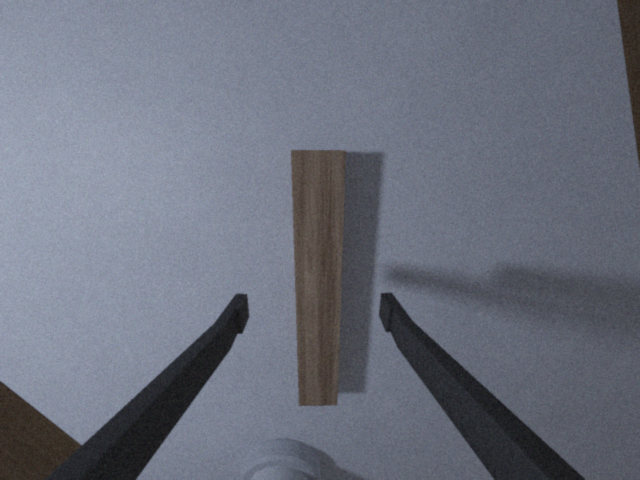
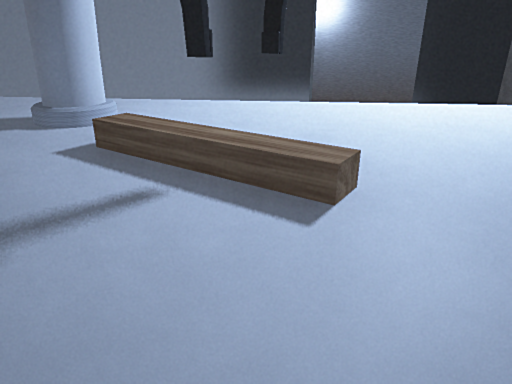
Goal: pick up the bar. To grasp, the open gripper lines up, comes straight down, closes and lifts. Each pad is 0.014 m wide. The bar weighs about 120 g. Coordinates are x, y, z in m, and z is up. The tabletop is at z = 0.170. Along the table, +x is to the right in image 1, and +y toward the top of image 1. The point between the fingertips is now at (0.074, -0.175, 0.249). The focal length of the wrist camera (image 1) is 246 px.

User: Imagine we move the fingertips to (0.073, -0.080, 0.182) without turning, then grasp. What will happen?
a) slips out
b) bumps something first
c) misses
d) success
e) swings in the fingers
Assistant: c

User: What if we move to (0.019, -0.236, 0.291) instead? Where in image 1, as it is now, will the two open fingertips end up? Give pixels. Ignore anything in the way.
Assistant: (111, 477) and (271, 474)

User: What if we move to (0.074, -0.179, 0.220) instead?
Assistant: (260, 285) and (368, 284)
